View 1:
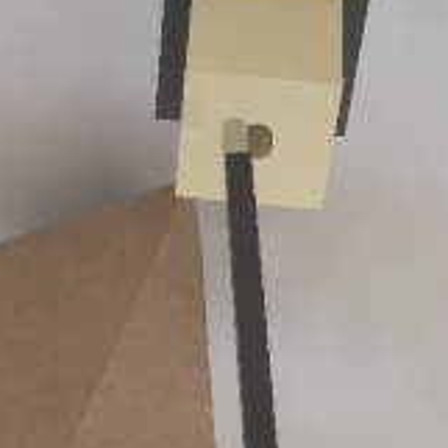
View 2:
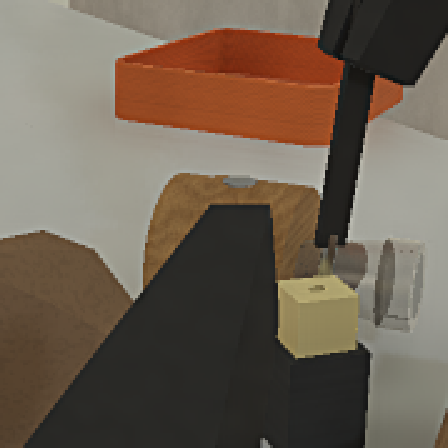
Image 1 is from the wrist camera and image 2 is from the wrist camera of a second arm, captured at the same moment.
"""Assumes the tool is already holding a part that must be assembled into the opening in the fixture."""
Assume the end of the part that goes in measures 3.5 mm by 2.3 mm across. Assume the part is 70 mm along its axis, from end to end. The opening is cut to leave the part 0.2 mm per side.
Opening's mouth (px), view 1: (256, 142)
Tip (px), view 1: (234, 133)
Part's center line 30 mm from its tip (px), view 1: (254, 383)
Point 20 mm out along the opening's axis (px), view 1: (249, 310)
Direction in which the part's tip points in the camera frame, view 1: [-0.06, -0.72, 0.69]
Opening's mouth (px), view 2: (317, 288)
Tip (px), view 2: (324, 274)
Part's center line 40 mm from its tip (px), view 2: (354, 101)
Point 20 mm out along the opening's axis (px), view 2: (321, 201)
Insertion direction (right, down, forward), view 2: [-0.07, 0.96, 0.28]
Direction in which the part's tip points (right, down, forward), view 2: [-0.18, 0.93, 0.31]
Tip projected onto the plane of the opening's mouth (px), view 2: (324, 283)
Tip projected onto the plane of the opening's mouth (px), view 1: (235, 116)
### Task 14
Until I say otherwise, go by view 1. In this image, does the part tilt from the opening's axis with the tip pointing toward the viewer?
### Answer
No
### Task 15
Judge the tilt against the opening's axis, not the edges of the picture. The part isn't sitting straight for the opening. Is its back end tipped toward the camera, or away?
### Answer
Toward
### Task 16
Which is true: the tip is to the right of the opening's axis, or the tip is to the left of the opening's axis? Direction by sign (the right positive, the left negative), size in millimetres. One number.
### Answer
-2
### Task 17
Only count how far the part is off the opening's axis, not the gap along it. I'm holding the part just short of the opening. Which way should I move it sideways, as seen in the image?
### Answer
Right.
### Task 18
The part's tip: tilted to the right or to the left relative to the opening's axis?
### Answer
Left
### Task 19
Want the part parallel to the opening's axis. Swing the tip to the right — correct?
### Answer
Yes
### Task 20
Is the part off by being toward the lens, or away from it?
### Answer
Toward the lens, 3 mm.
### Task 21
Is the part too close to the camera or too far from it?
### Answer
Too close
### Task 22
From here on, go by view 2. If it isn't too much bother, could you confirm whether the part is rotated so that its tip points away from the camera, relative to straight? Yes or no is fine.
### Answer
Yes
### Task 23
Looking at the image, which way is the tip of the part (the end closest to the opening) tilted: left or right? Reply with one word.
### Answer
left
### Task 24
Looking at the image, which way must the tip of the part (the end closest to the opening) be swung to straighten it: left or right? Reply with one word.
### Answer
right
